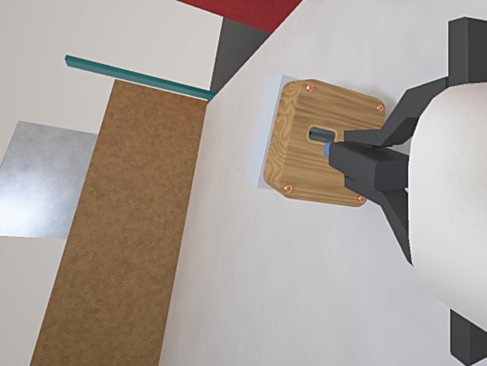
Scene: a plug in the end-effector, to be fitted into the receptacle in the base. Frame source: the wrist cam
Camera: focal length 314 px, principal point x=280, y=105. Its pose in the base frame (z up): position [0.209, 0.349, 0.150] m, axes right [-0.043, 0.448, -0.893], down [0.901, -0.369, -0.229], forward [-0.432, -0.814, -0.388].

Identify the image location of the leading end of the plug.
x=338, y=148
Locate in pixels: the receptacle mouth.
x=322, y=135
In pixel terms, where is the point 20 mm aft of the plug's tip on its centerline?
x=361, y=159
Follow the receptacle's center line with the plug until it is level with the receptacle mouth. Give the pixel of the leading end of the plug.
x=317, y=143
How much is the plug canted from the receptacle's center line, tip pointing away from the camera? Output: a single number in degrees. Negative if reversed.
+2
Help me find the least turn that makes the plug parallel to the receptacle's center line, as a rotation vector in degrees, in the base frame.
[-1, 1, 5]
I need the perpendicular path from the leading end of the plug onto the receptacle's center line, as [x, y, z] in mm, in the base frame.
[-4.3, 1.9, -2.0]
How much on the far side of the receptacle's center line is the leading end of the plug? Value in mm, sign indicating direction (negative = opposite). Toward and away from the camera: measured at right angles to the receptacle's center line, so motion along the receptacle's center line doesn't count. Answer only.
-1.9
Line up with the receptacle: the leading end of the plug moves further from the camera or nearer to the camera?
Further
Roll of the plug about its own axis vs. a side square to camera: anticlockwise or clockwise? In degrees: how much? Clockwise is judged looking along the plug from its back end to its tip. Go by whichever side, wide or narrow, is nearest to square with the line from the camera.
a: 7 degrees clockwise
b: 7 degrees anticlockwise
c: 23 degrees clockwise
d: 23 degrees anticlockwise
d
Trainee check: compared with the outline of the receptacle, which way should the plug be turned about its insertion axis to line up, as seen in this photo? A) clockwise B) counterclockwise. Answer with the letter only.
A
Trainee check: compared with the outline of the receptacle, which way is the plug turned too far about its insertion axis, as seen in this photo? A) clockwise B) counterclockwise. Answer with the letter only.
B
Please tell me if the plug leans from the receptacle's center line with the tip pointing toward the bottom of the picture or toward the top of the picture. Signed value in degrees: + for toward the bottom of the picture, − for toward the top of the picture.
-5
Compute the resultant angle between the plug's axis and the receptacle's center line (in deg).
5 degrees
